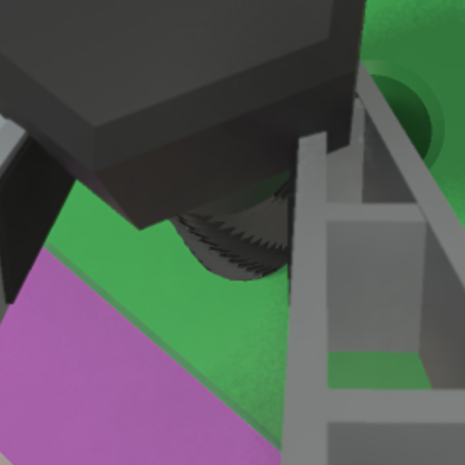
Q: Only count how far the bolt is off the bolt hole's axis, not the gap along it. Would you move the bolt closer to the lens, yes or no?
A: No

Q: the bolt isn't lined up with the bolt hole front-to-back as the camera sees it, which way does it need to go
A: back, away from the camera

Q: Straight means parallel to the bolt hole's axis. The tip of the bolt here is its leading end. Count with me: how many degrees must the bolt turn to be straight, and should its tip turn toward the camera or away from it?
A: 3 degrees, toward the camera.

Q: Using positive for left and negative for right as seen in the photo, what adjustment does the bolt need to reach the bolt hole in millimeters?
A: -21.0 mm

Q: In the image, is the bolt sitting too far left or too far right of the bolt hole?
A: Left
